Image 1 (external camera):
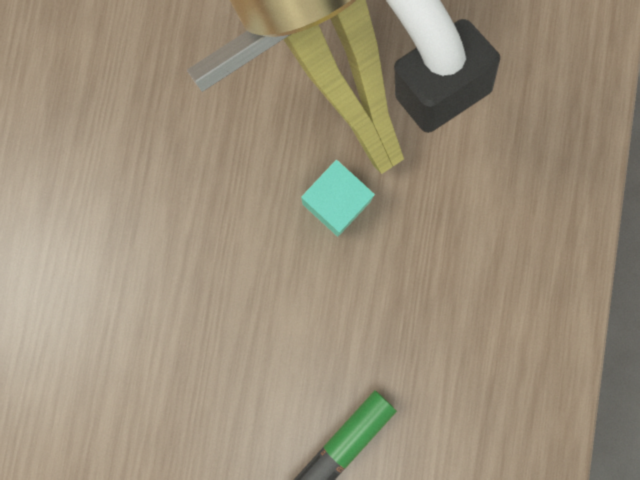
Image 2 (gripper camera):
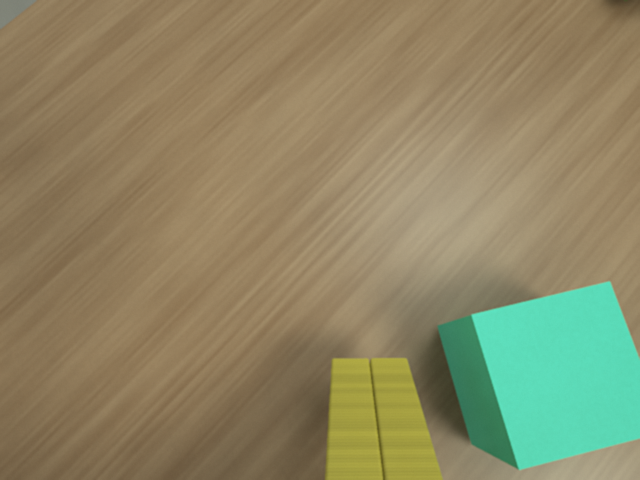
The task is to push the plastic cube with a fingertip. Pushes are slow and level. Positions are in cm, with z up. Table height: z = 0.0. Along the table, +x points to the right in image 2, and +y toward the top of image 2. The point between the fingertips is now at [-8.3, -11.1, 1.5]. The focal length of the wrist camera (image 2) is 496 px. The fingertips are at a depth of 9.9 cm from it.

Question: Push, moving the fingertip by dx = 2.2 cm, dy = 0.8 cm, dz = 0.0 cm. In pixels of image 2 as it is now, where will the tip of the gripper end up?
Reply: [475, 334]

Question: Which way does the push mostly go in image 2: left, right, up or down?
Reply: right

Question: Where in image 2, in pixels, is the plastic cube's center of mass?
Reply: [534, 370]

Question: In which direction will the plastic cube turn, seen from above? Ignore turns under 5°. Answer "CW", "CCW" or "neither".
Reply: CW
